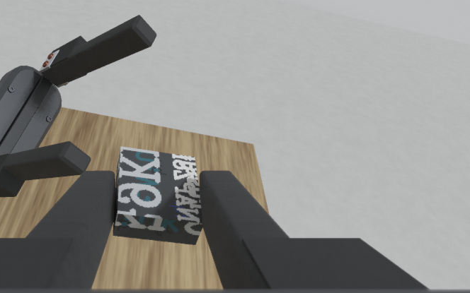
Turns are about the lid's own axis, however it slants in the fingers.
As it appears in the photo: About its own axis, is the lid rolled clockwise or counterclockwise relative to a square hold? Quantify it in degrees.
11.6 degrees clockwise

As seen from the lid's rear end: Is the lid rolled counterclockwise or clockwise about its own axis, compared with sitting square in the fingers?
Clockwise

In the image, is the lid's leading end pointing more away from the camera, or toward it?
Away

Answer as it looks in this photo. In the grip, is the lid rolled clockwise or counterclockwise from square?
Clockwise
